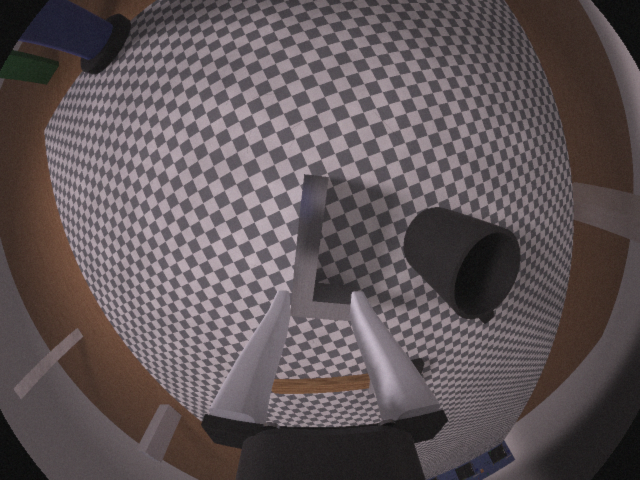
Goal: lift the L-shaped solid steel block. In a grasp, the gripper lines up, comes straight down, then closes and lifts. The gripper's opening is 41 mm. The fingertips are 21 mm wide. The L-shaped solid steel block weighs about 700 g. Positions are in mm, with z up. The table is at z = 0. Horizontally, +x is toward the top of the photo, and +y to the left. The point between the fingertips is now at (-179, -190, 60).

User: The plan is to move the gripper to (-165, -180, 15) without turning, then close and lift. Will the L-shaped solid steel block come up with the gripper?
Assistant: Yes.

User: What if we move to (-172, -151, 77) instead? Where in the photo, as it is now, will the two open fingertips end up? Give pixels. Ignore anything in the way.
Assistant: (225, 306) and (290, 311)

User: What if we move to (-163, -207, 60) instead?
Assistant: (316, 282) and (378, 282)

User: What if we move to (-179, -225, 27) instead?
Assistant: (338, 282) and (386, 281)
